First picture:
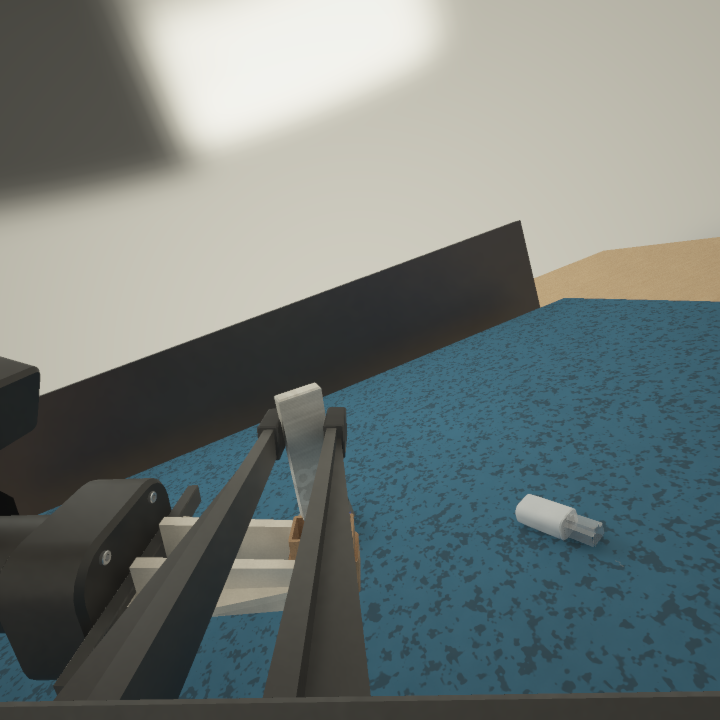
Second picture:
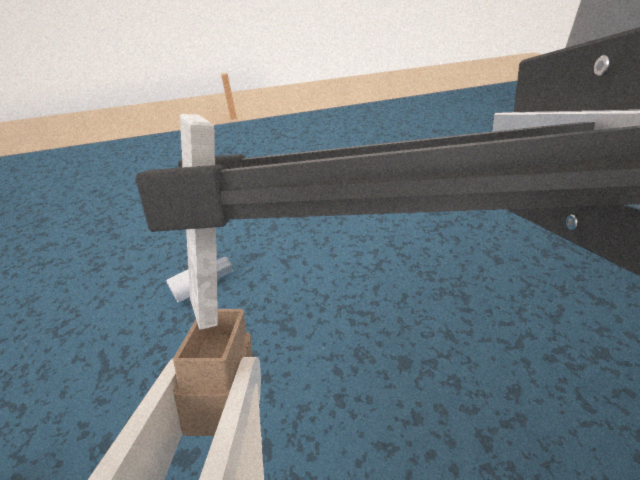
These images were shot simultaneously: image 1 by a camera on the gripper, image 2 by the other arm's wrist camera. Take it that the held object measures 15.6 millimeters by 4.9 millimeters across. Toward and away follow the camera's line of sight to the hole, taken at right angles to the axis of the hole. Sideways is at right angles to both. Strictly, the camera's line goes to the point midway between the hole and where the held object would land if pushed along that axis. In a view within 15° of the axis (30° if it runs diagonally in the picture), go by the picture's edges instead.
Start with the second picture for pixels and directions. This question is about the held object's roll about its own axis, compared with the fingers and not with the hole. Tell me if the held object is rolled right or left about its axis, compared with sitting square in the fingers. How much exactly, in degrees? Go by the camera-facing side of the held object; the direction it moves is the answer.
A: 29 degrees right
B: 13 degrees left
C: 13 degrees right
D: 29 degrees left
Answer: A

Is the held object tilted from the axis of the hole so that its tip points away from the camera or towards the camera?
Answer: Away

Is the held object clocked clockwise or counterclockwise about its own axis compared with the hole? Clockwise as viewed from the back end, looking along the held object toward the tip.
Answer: Counterclockwise

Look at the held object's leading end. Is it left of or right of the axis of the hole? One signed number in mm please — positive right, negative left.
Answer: -1.7

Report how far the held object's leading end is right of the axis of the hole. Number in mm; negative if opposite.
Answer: -1.7
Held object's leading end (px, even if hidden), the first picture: (320, 509)
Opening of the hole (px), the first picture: (322, 527)
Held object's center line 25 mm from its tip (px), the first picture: (311, 460)
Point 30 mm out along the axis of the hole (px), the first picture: (314, 463)
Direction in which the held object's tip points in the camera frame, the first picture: [0.10, 0.90, 0.42]
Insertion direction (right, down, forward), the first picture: [0.06, 0.95, 0.32]
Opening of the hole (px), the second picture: (212, 332)
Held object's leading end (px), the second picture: (203, 313)
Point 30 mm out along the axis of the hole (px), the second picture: (199, 241)
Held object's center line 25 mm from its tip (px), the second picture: (200, 237)
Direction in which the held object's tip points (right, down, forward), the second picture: [-0.11, 0.91, 0.40]
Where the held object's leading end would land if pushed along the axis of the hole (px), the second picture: (206, 332)
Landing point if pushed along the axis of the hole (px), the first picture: (322, 523)
